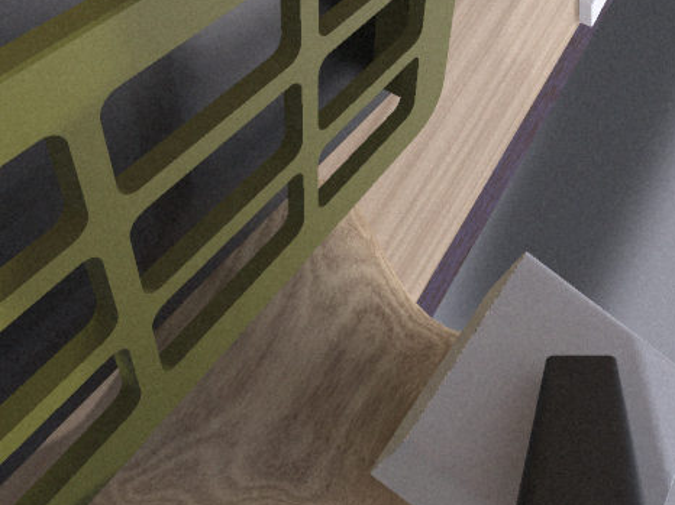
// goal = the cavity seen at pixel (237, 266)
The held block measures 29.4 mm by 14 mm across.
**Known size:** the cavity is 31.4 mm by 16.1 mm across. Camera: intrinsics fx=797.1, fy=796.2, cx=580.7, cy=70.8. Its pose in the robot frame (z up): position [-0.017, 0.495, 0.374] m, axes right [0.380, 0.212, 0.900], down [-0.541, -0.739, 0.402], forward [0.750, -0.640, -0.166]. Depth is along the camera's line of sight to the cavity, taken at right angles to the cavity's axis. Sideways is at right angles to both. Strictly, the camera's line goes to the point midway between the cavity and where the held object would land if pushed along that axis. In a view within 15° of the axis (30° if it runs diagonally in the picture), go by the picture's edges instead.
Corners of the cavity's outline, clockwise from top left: (149, 317), (303, 166), (304, 228), (164, 378)
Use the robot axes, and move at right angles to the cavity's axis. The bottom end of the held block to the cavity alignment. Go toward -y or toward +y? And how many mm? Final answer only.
17.9 mm -y
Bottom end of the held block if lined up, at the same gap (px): (459, 385)
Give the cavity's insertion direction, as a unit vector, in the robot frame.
[0.00, 0.00, -1.00]
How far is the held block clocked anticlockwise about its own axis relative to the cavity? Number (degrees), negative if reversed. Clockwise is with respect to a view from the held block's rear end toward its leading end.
0.6
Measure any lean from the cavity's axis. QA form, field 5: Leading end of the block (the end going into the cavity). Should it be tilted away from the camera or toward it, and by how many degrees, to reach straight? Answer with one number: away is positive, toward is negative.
14.2°
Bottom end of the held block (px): (452, 354)
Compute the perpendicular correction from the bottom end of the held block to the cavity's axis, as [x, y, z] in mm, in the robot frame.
[5.9, -17.9, 0.0]
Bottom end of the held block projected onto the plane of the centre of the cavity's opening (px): (198, 220)
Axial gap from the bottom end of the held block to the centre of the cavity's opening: 38.6 mm
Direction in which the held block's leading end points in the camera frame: [-0.80, -0.61, -0.01]
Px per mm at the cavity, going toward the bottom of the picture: 7.1
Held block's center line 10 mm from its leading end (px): (516, 402)
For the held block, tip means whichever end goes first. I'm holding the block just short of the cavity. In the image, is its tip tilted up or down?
Up
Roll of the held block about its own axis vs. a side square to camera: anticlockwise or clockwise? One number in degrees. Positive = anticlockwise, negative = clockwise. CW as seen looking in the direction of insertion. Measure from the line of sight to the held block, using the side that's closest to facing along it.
-27.0
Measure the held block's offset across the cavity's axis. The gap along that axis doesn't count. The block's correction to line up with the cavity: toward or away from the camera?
Away
